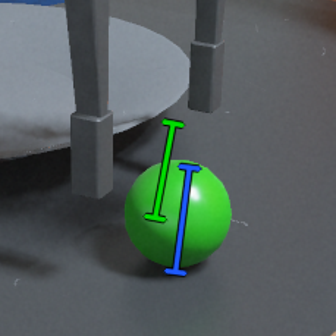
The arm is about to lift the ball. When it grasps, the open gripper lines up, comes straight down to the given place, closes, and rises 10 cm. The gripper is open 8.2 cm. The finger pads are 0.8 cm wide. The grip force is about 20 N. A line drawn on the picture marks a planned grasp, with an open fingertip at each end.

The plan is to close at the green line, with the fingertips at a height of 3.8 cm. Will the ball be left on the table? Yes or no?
Yes
